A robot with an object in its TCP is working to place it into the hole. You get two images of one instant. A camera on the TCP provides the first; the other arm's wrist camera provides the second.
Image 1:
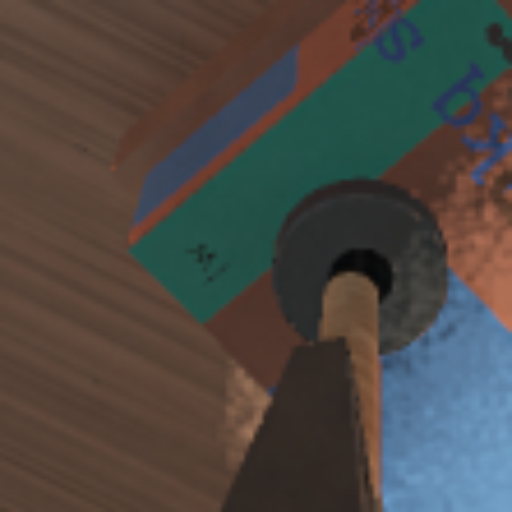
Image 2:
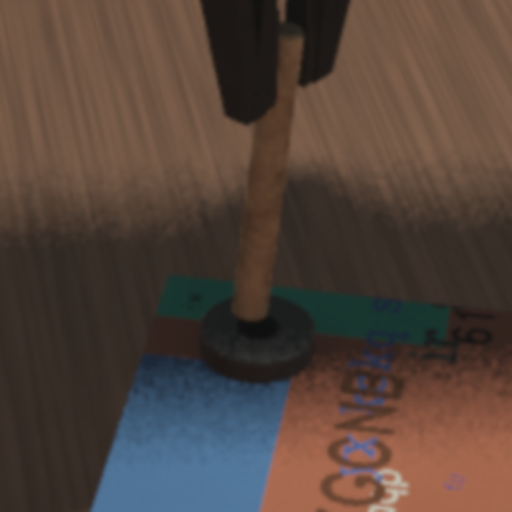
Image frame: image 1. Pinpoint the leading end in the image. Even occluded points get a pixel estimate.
(351, 298)
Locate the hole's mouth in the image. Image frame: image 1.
(360, 278)
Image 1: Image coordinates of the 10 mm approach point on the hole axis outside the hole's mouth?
(362, 325)
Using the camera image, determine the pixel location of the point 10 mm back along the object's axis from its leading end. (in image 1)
(349, 335)
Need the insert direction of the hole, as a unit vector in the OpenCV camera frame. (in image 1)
[0.01, -0.20, 0.98]
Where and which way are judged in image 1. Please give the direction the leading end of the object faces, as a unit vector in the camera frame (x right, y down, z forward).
[0.03, -0.08, 1.00]
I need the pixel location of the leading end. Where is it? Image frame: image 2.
(249, 313)
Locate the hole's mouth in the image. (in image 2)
(257, 326)
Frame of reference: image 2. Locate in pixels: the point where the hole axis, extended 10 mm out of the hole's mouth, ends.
(259, 273)
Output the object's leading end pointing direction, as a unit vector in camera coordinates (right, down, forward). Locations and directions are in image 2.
[-0.10, 0.74, 0.67]
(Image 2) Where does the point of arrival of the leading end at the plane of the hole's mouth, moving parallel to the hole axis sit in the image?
(248, 325)
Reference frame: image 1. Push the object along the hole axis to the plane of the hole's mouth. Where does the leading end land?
(350, 287)
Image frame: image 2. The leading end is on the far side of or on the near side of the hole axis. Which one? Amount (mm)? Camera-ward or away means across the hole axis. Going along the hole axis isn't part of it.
0 mm
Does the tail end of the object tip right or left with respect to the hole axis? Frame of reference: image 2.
right
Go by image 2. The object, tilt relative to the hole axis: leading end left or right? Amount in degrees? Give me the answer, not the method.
5° left
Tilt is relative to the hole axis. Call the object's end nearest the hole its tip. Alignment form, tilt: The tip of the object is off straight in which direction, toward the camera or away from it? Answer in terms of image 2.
The tip is off straight by 5° toward the camera.
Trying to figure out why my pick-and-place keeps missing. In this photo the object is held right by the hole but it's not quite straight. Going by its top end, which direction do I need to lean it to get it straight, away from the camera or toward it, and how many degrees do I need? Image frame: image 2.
Toward the camera, 5°
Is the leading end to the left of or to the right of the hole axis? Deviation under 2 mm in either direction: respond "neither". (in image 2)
neither
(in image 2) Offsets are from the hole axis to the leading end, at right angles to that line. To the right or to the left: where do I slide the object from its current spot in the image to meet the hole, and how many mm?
To the right, 1 mm
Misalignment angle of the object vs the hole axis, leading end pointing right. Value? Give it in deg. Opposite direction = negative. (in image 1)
1
